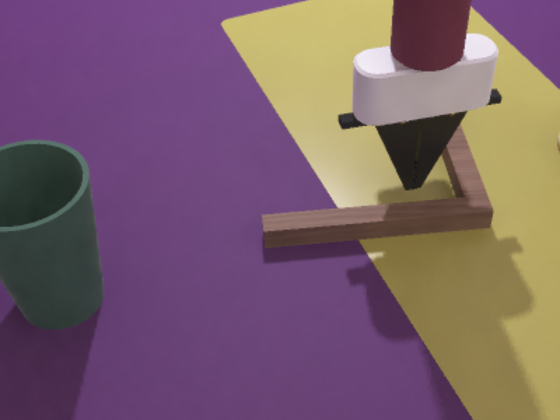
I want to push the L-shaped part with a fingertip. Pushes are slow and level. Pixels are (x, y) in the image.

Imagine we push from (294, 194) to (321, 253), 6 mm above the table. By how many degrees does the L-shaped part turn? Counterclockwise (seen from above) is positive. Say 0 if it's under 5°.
17
